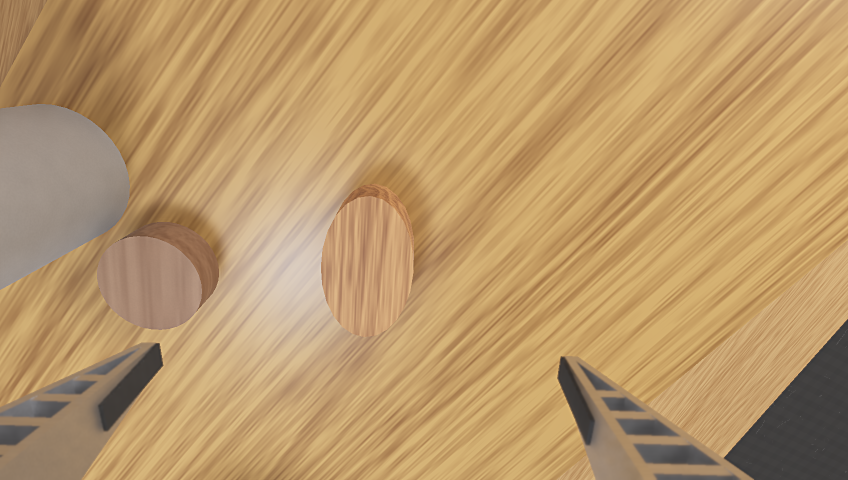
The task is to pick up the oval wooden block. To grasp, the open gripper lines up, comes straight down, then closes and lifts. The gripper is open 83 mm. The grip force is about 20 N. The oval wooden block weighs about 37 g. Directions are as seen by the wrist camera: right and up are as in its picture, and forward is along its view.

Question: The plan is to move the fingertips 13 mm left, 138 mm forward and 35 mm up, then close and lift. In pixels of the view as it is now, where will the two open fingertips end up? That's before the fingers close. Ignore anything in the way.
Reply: [286, 217] and [456, 224]

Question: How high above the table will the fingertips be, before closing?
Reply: 12 mm

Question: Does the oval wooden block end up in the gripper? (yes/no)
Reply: yes
